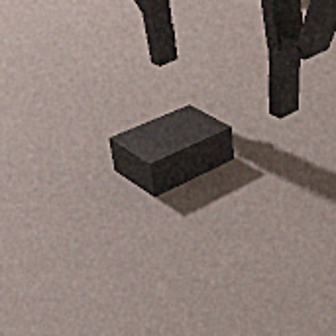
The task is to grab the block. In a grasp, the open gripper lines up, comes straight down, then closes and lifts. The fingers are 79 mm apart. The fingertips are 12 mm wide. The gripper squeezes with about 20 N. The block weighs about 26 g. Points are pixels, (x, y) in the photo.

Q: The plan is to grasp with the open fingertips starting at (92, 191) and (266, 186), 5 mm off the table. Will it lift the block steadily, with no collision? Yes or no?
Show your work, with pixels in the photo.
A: Way in: clear.
The fingers overlap it by 13 mm from their tips.
They meet a corner or a slope.
That's too steep for friction to hold.
Answer: No
